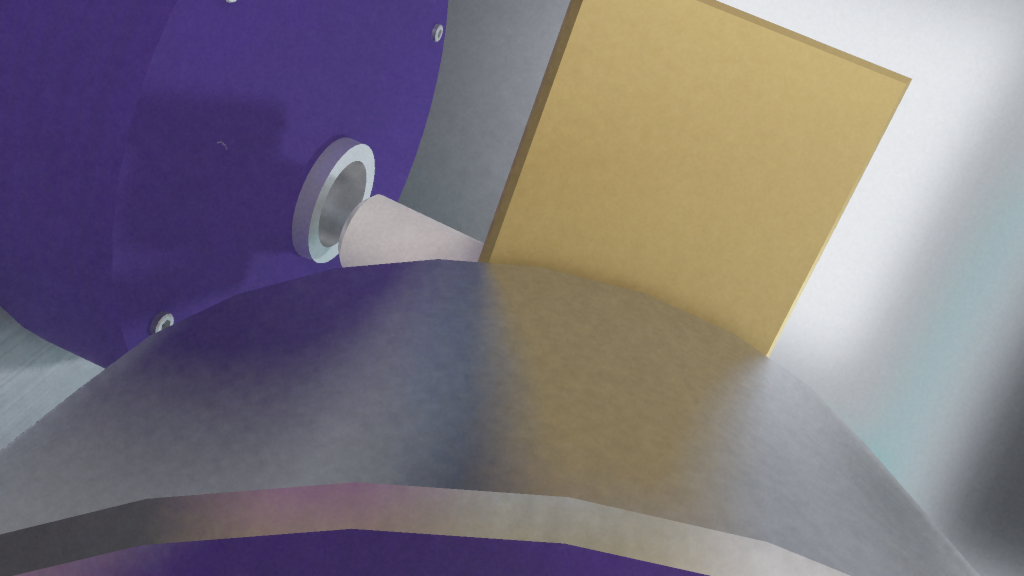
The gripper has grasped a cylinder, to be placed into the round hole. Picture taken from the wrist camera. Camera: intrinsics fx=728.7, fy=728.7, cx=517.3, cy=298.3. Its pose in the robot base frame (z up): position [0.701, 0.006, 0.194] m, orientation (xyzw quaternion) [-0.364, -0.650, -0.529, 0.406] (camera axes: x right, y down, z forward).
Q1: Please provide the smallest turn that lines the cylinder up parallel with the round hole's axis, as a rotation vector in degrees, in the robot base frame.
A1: [-4, -3, 0]
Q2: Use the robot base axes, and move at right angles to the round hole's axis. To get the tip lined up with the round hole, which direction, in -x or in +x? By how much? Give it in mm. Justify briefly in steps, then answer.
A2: Move down in the image ≈ -4.2 mm, along [0.99, 0.16, 0.00]
Move away from the camera ≈ -1.3 mm, along [-0.16, 0.99, 0.00]
x: -4.2 × 0.99 + -1.3 × -0.16 = -4.0 mm
=> 4.0 mm -x
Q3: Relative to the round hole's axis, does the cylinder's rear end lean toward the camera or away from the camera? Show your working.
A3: If it were straight, the cylinder would be seen about 70° from end-on
It's seen about 66° from end-on
Its rear end leans 70 - 66 = 4° toward the camera, so its tip points away from the camera
=> Toward
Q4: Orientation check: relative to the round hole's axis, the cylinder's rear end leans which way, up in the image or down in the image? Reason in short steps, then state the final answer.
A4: Tip at (357, 229)
10 mm back along its center line: (392, 246)
If it were straight, that would be at (394, 245)
The difference has a component of 1.8 px down in the image
At about 4.11 px/mm, that's 1.8 / 4.11 = 0.4 mm
Its rear end leans asin(0.4 / 10) = 2° that way, so its tip points up in the image
=> Down
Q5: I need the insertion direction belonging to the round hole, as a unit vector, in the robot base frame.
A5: [0.00, 0.00, -1.00]
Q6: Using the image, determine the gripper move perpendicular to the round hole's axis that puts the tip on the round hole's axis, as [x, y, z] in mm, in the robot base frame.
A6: [-4.0, -1.9, 0.0]
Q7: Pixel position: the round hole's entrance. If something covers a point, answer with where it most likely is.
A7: (343, 204)
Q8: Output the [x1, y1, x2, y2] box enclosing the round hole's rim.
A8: [318, 160, 366, 247]
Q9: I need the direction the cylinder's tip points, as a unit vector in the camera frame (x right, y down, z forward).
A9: [-0.88, -0.43, 0.19]
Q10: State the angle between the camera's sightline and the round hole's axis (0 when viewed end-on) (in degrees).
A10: 69
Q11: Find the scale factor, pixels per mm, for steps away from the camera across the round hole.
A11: 1.6
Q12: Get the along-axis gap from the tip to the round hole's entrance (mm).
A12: 5.4
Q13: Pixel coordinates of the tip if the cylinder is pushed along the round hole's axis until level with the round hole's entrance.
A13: (338, 221)
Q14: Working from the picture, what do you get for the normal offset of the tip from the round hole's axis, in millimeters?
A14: 4.4
